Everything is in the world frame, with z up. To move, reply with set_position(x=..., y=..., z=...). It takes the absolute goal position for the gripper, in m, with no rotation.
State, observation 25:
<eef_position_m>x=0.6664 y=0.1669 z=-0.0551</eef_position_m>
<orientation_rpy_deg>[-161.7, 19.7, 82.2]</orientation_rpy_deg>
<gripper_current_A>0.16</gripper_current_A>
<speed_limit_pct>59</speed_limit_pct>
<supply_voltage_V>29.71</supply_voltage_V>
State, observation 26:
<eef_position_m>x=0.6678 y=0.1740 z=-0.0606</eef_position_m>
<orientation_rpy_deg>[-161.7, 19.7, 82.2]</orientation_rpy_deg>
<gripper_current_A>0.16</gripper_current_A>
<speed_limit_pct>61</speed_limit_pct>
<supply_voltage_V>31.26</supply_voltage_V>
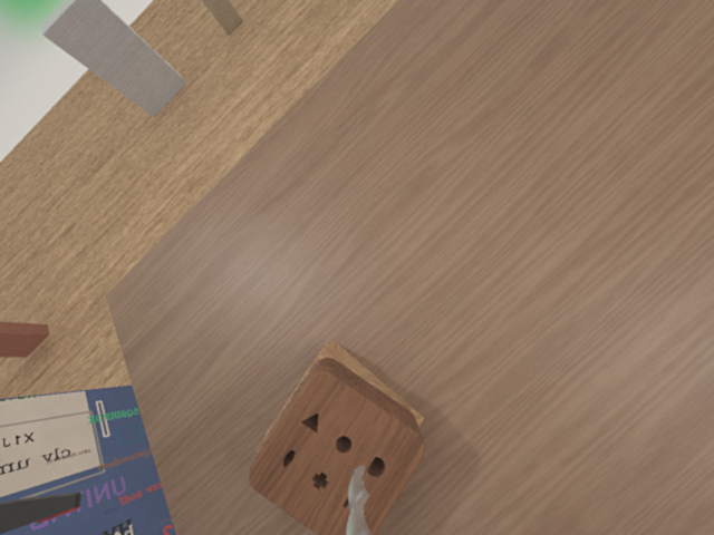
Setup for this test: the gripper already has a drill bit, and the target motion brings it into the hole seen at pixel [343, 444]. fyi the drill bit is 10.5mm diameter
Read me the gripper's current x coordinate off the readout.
0.6678
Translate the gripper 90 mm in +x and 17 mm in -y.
set_position(x=0.7578, y=0.1570, z=-0.0606)
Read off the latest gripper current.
0.16 A
